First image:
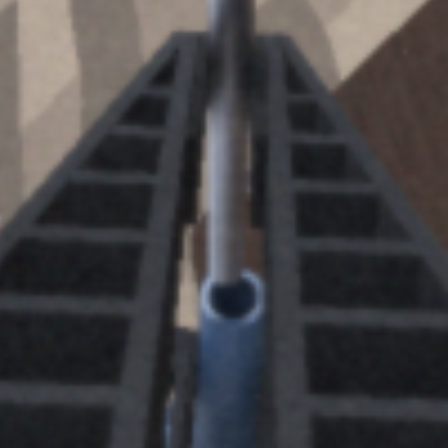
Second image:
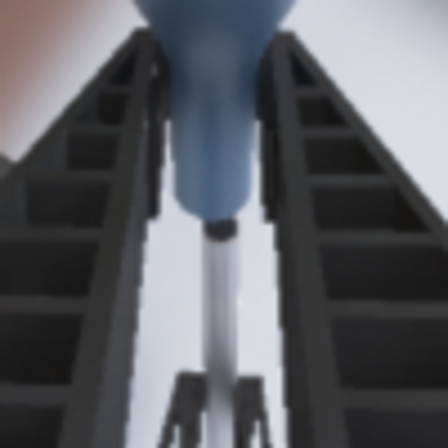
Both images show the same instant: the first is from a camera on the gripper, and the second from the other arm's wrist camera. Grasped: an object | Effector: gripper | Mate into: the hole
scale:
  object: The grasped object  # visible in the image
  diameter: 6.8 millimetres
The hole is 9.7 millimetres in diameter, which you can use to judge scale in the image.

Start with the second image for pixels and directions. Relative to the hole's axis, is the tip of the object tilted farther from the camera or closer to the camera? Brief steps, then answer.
Tip at (220, 226)
50 mm back along its center line: (219, 370)
If it were straight, that would be at (218, 362)
The difference has a component of 8.3 px closer to the camera
At about 4.6 px/mm, that's 8.3 / 4.6 = 1.8 mm
Its back end leans asin(1.8 / 50) = 2° that way, so its tip points farther from the camera
Answer: Farther
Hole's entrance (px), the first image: (232, 296)
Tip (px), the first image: (225, 268)
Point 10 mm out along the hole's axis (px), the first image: (234, 269)
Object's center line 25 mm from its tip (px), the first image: (227, 198)
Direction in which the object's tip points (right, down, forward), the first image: [-0.01, 0.62, 0.78]
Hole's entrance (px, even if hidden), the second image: (212, 188)
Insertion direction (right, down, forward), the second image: [0.01, -0.65, -0.76]
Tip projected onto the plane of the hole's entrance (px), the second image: (221, 190)
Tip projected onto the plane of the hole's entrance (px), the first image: (224, 297)
